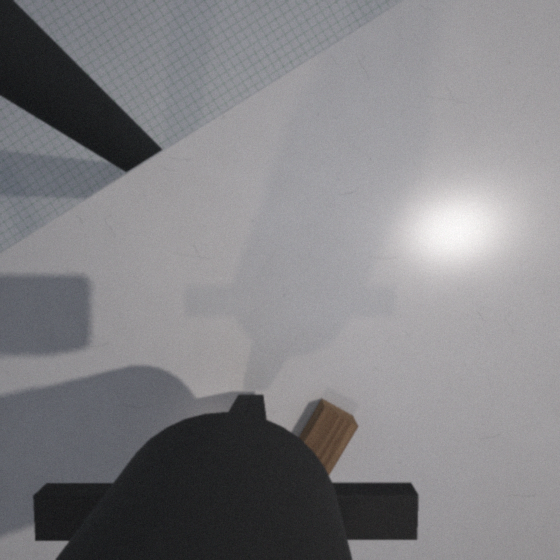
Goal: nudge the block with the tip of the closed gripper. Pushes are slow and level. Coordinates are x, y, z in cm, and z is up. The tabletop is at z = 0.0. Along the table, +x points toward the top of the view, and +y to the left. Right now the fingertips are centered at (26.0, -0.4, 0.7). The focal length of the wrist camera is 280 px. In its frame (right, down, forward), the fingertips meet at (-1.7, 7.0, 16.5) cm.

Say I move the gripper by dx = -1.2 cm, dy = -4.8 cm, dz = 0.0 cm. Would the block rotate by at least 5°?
Yes.
